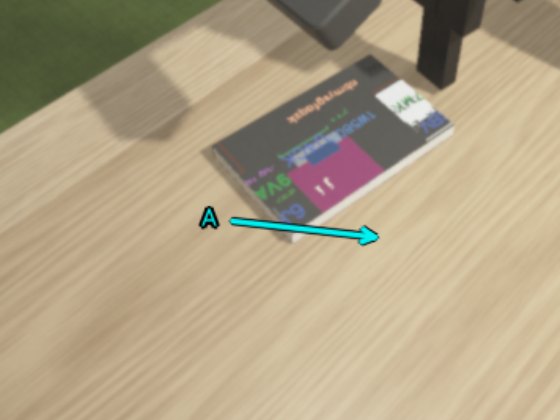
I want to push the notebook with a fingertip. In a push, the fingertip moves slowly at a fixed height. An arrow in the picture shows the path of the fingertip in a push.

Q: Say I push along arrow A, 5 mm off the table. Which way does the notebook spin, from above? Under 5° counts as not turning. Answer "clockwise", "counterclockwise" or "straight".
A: counterclockwise
